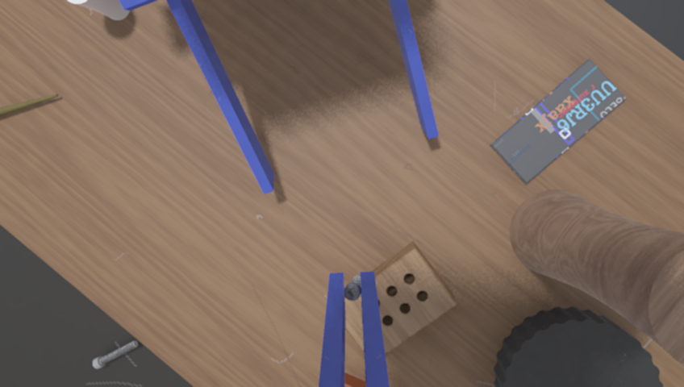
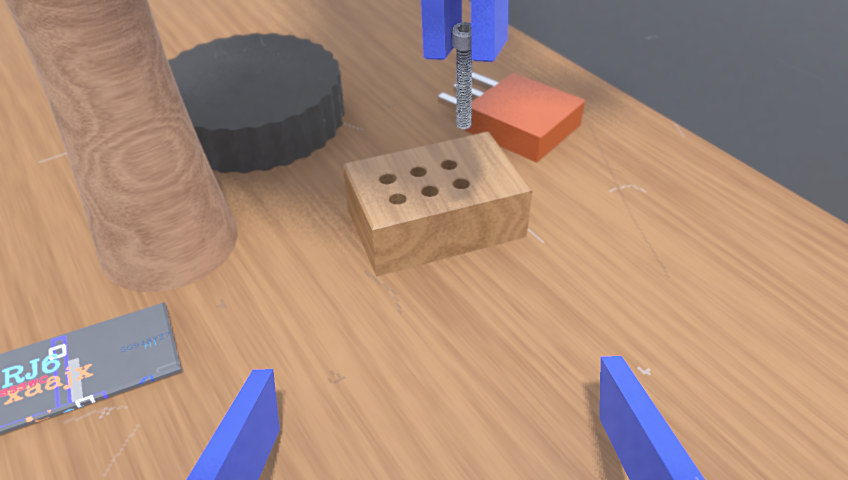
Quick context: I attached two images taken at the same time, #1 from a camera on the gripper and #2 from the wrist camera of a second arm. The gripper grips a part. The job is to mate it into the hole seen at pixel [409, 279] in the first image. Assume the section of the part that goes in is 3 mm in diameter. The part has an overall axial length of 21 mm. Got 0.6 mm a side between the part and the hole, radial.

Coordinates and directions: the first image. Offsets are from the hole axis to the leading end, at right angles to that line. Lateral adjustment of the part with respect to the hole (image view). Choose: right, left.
Right
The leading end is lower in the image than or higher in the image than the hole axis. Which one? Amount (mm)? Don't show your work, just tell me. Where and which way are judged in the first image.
6.6 mm higher
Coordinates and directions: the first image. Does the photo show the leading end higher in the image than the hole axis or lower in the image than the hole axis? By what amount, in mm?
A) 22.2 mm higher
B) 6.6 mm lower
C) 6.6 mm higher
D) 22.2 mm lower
C
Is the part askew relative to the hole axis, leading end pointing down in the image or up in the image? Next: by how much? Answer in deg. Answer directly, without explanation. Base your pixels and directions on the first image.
5° down
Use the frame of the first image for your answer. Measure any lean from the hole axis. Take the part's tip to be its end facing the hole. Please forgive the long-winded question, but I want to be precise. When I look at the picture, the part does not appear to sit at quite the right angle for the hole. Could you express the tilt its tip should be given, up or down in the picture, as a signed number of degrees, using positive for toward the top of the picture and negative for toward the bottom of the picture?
+5°
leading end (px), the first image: (357, 279)
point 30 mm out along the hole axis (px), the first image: (413, 303)
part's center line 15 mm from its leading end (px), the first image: (353, 288)
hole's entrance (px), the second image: (397, 198)
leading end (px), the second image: (463, 124)
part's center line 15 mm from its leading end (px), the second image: (464, 59)
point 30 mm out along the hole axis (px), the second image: (392, 87)
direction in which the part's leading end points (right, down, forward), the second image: [0.04, 0.66, 0.75]
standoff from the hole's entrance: 28.4 mm
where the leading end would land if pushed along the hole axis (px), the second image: (460, 230)
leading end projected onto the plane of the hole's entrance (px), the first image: (363, 260)
